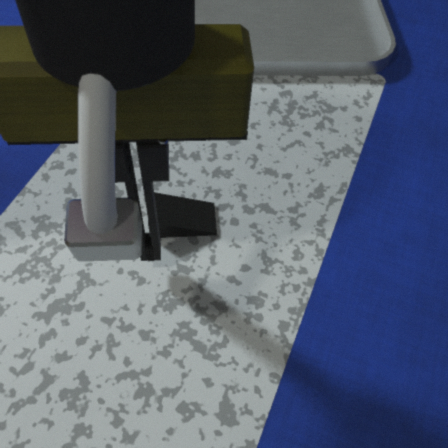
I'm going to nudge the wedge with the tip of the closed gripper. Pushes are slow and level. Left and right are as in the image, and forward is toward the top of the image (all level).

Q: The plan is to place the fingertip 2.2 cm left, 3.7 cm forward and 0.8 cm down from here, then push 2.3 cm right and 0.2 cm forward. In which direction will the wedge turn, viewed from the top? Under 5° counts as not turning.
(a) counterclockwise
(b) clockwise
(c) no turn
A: c
